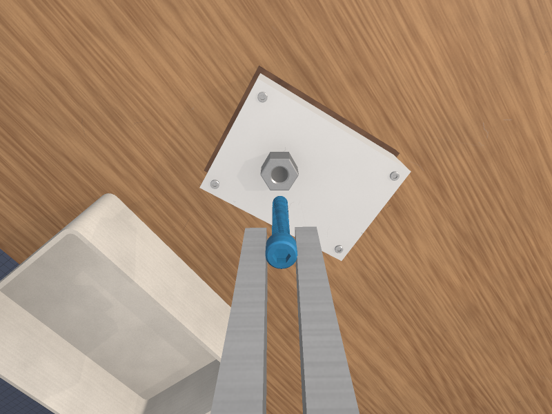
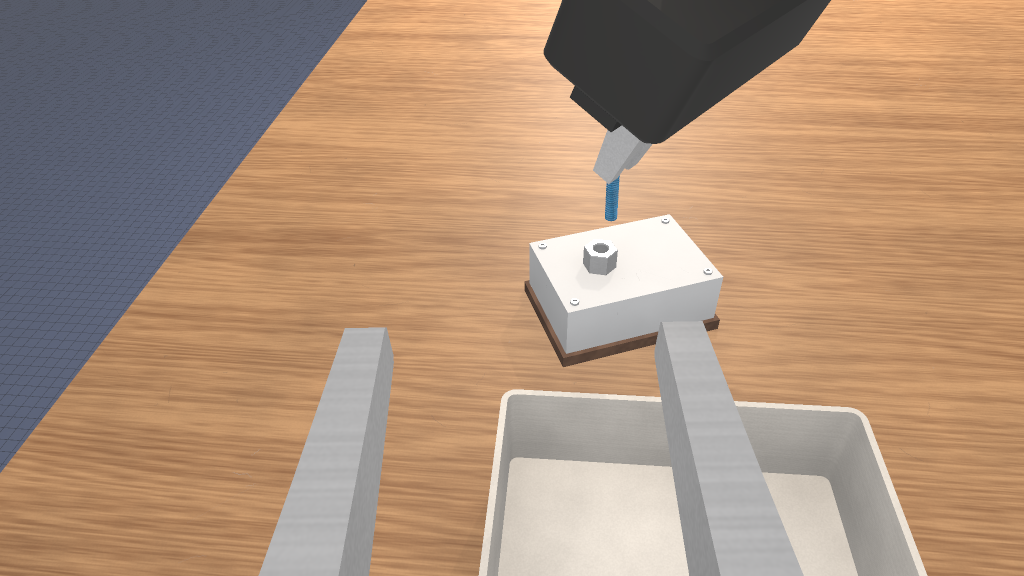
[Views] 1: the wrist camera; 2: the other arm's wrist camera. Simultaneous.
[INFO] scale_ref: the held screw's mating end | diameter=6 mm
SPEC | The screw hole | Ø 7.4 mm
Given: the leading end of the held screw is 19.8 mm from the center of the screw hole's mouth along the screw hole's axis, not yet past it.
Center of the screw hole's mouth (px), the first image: x=279, y=175
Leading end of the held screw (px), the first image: x=280, y=202
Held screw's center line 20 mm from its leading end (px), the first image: x=280, y=224
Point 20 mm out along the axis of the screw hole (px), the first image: x=280, y=192
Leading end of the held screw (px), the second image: x=610, y=218
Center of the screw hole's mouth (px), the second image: x=600, y=247
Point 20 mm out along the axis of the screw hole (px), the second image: x=603, y=214
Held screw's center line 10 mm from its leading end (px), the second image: x=611, y=200
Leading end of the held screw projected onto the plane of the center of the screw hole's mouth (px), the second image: x=607, y=251
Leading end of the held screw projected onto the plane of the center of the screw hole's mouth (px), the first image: x=279, y=184
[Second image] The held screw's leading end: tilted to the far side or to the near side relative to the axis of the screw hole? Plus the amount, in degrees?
Near side, 1.1 degrees
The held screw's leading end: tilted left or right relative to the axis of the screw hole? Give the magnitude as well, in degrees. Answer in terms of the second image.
Right, 1.6 degrees
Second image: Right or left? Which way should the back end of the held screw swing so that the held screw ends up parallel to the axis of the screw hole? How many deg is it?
Right, 1.6 degrees
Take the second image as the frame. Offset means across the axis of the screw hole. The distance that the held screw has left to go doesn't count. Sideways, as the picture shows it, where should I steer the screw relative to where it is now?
Further left
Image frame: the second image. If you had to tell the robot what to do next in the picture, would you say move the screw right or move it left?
I'd say move it left.
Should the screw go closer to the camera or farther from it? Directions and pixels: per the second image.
Farther
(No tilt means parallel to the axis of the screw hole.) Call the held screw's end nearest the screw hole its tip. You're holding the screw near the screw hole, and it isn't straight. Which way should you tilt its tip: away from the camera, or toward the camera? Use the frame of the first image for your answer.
toward
